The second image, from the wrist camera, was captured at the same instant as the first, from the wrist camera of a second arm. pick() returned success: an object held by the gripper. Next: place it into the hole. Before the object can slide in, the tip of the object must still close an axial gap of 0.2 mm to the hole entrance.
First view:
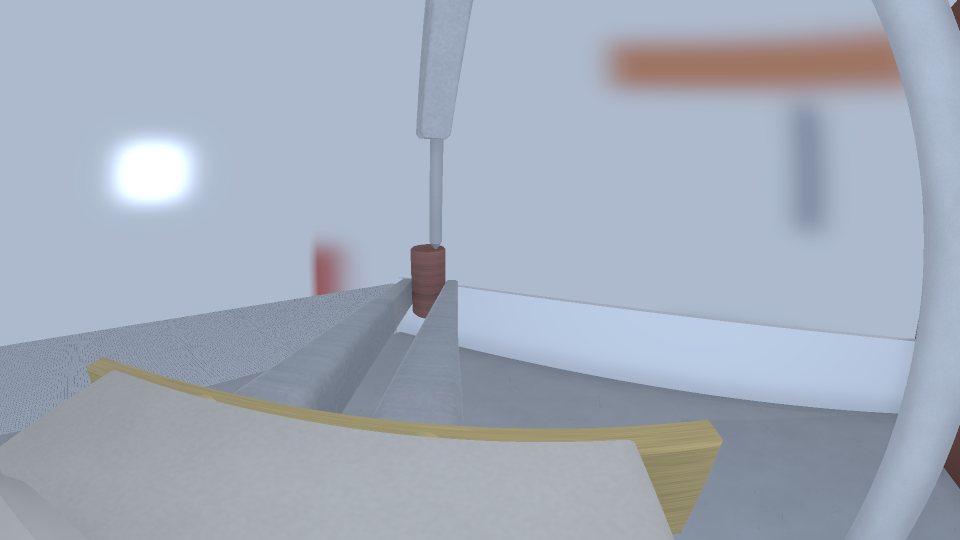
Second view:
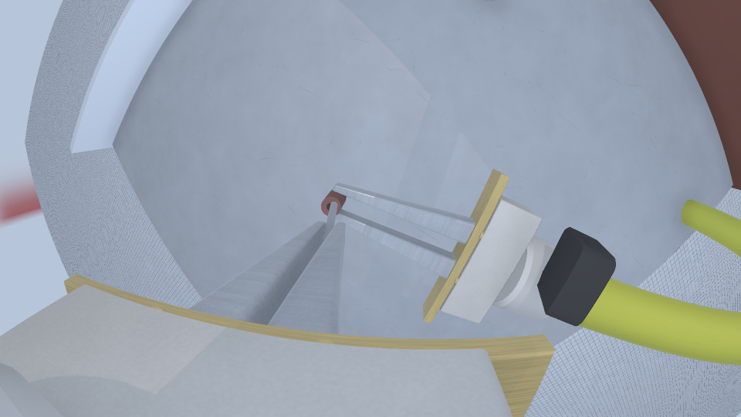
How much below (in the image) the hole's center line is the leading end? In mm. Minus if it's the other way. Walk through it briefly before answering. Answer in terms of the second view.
Leading end at (334, 203), hole at (330, 207)
Gap along the axis ≈ 0.2 mm
Pushed straight in, it lands at (334, 203)
Its miss has a component of 3.7 px toward the top of the picture
Scale that way ≈ 1.64 px/mm
Offset = 3.7 / 1.64 = 2.3 mm
Answer: -2.3
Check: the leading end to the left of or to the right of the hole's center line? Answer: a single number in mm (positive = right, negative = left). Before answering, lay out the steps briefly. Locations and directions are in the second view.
Leading end at (334, 203), hole at (330, 207)
Gap along the axis ≈ 0.2 mm
Pushed straight in, it lands at (334, 203)
Its miss has a component of 3.8 px right
Scale that way ≈ 1.68 px/mm
Offset = 3.8 / 1.68 = 2.3 mm
Answer: 2.3
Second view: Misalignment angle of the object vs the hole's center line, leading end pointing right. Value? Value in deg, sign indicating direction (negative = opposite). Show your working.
Leading end at (334, 203)
30 mm back along its center line: (330, 222)
If it were straight, that would be at (323, 221)
The difference has a component of 7.5 px right
At about 2.01 px/mm, that's 7.5 / 2.01 = 3.7 mm
Its back end leans asin(3.7 / 30) = 7° that way, so its leading end points left
Answer: -7
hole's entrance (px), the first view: (427, 248)
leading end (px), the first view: (435, 248)
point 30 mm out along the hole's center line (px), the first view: (427, 158)
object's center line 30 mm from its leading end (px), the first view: (436, 159)
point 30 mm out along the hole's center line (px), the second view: (318, 225)
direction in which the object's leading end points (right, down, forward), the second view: [-0.06, -0.31, 0.95]
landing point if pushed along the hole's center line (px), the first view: (435, 249)
